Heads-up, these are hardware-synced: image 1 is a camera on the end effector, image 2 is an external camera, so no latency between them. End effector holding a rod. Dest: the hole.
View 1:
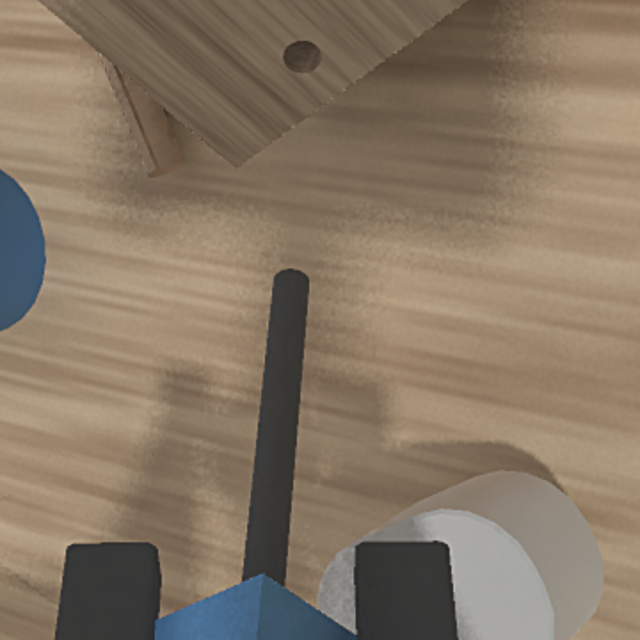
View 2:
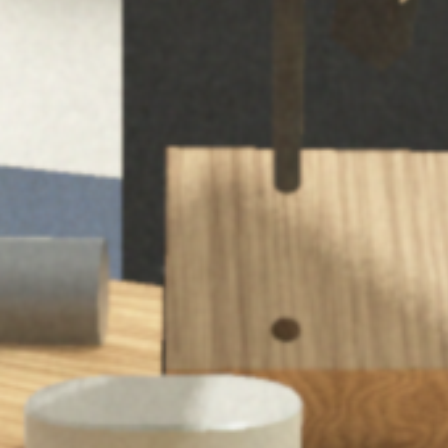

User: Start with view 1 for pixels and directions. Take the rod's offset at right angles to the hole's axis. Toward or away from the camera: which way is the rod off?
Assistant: Away from the camera
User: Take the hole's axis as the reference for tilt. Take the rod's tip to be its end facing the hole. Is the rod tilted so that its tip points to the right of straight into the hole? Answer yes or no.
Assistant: yes
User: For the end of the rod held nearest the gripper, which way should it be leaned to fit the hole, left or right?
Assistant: right
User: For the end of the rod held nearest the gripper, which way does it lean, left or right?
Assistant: left
